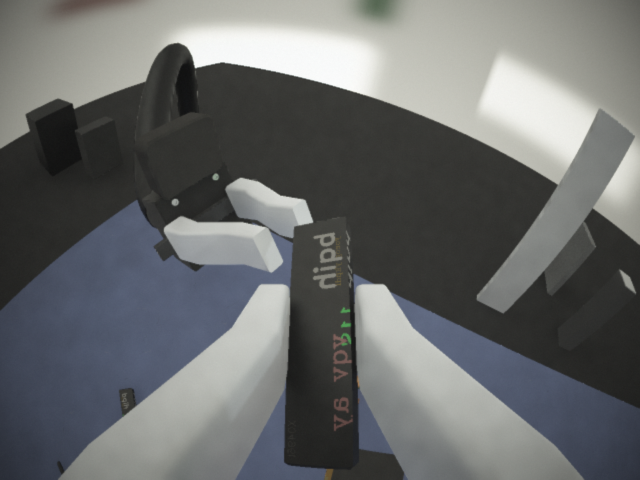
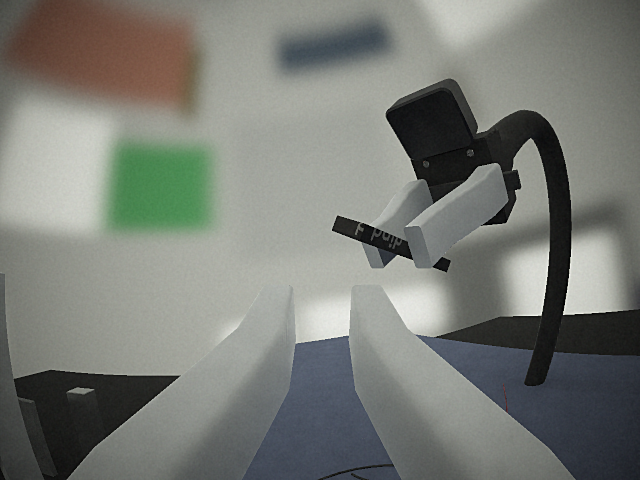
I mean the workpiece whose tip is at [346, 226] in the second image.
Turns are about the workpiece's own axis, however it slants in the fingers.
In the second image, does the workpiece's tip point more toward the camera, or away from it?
toward
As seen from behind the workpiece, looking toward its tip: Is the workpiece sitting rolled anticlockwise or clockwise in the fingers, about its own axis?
anticlockwise
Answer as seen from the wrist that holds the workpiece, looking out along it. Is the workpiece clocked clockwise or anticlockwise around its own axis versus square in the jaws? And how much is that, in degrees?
anticlockwise, 18°
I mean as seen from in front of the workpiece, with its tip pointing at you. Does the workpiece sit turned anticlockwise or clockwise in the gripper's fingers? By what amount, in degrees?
clockwise, 18°
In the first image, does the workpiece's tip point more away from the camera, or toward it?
away
